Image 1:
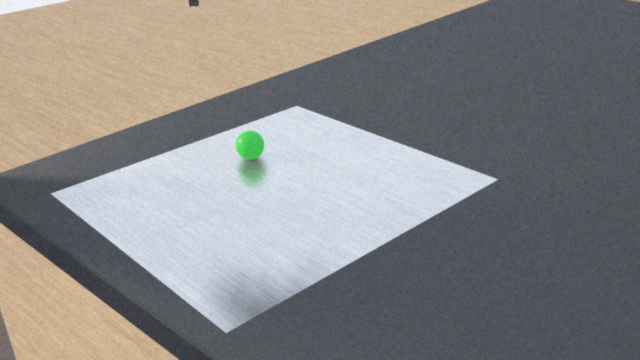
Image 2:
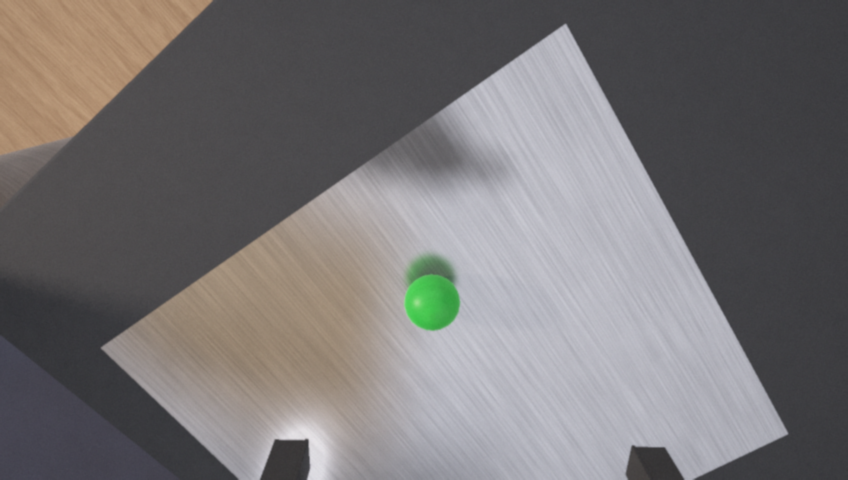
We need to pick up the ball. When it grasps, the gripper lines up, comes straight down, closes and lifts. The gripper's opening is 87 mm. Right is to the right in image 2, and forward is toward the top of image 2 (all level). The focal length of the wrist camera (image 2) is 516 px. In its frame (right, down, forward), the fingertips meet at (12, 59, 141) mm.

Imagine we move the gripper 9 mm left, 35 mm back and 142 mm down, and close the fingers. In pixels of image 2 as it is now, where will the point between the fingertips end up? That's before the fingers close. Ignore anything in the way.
(429, 315)

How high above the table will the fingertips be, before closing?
15 mm

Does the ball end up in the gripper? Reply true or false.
true

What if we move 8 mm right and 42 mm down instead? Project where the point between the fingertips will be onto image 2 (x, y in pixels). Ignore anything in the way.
(481, 367)
